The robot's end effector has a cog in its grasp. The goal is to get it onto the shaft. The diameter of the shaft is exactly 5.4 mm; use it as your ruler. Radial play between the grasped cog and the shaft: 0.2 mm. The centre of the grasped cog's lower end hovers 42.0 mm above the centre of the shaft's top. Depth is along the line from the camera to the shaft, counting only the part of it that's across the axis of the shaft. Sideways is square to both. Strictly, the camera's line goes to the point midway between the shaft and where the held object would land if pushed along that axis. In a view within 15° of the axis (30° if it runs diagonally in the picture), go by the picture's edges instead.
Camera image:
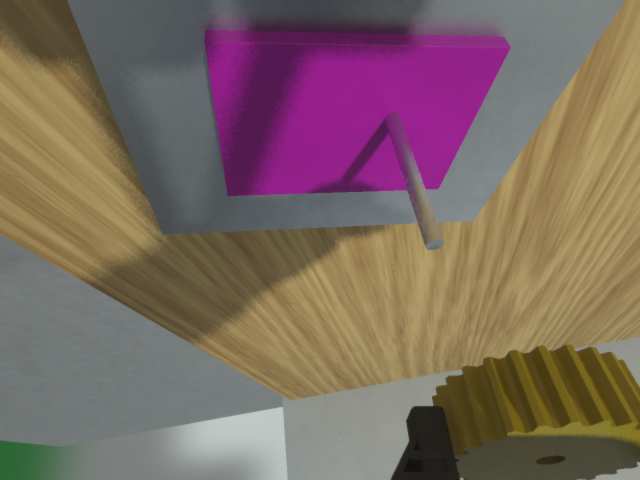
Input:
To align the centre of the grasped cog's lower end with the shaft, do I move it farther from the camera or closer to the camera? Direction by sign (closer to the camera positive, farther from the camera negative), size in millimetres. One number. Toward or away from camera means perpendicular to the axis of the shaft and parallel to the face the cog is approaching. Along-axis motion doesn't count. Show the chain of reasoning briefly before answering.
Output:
Leading end at (524, 391), shaft at (434, 245)
Gap along the axis ≈ 42.0 mm
Pushed straight on, it lands at (465, 242)
Its miss has a component of 6.7 px farther from the camera
Scale that way ≈ 1.67 px/mm
Offset = 6.7 / 1.67 = 4.0 mm
Answer: 4.0

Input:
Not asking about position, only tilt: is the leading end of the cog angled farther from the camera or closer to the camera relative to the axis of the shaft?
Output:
Farther
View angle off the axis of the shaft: 61°
